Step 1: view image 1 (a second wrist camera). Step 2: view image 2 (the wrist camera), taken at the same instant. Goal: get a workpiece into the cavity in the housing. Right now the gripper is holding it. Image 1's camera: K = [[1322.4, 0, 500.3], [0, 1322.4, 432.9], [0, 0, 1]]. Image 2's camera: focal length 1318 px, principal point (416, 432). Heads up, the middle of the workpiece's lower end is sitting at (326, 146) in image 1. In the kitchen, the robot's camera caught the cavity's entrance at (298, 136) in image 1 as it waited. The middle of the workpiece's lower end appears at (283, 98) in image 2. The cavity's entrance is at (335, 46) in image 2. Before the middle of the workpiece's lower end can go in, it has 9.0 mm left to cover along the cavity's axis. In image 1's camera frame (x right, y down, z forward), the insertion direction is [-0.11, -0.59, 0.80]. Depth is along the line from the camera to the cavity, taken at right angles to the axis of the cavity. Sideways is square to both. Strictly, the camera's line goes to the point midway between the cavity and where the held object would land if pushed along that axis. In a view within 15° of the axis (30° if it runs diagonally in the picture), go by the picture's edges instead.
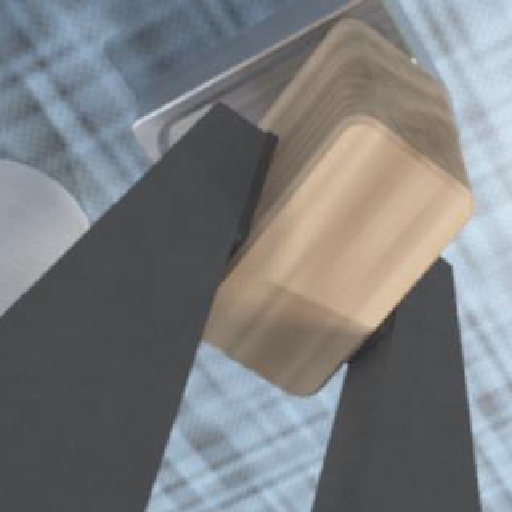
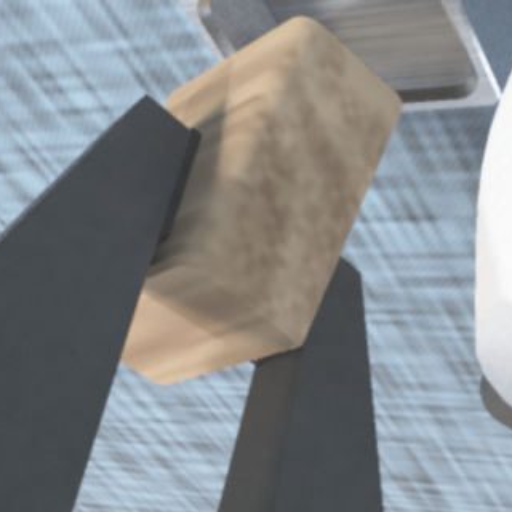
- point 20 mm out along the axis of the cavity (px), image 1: (296, 198)
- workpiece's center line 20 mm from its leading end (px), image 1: (328, 206)
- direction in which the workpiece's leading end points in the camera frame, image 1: [-0.12, -0.55, 0.83]
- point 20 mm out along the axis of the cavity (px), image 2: (282, 158)
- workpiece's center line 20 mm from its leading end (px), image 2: (225, 218)
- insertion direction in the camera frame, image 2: [0.30, -0.83, 0.46]
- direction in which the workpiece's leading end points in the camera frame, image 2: [0.31, -0.85, 0.42]
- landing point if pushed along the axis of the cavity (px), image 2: (307, 49)
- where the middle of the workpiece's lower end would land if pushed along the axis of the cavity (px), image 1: (325, 120)
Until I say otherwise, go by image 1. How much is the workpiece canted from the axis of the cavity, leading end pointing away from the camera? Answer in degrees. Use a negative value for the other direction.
3
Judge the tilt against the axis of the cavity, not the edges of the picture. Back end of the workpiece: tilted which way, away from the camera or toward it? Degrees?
Toward the camera, 3°
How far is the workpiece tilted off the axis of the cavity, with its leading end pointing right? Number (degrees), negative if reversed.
0
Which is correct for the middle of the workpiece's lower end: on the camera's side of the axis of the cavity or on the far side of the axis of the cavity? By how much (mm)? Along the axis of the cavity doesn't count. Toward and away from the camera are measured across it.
2.5 mm to the camera's side
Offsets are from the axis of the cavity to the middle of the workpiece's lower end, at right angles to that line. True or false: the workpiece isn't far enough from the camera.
True
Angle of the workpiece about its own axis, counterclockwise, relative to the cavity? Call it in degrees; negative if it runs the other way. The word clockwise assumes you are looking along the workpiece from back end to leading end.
22
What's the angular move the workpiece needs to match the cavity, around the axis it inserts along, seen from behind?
22 degrees clockwise
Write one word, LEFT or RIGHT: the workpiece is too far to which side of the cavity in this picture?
RIGHT
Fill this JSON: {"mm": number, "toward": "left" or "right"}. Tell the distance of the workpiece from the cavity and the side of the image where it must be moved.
{"mm": 3.8, "toward": "left"}
